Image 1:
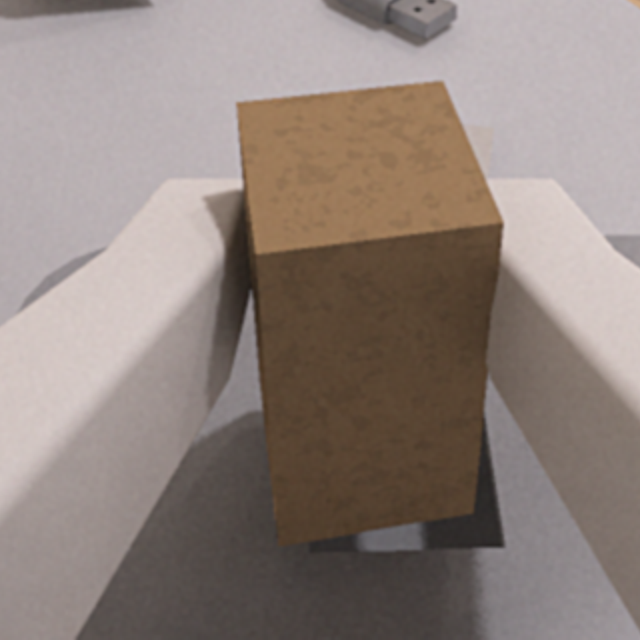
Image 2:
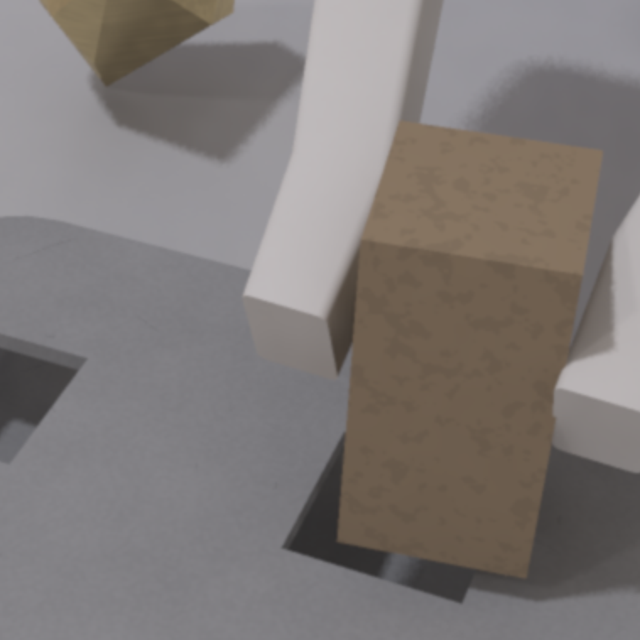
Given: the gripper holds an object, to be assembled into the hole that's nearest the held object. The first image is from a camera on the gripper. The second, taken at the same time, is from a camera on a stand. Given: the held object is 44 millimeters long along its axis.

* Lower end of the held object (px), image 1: (359, 443)
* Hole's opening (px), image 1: (400, 460)
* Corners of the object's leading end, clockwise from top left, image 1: (259, 382), (427, 357), (473, 513), (278, 546)
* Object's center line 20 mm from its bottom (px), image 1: (359, 330)
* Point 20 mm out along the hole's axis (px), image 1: (406, 355)
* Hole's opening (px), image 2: (400, 513)
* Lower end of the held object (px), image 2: (445, 493)
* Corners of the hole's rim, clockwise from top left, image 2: (344, 431), (514, 479), (462, 604), (281, 548)
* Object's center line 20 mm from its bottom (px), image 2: (462, 369)
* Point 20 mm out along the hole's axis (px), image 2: (412, 390)
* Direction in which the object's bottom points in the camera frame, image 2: [0.00, 0.75, 0.66]
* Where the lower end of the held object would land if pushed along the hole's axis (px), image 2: (442, 521)
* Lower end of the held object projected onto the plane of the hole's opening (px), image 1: (359, 466)

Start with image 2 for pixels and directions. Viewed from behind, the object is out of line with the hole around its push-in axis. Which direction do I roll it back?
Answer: Clockwise

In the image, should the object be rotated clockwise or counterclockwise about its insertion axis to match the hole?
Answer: clockwise

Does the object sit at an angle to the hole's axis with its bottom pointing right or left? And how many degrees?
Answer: 0.3° left

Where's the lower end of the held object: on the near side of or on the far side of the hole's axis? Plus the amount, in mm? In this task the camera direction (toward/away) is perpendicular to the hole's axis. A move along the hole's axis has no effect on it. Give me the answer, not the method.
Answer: 0.5 mm to the near side

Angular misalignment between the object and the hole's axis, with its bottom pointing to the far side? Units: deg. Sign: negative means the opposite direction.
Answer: +1.0

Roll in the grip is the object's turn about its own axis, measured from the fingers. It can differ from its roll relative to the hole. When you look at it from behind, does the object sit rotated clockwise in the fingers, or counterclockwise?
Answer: counterclockwise

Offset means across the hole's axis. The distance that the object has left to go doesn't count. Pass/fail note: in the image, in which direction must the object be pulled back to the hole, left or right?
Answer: Left

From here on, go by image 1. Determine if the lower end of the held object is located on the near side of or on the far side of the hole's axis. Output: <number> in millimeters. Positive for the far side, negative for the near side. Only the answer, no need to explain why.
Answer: -1.1

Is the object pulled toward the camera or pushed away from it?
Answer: pulled
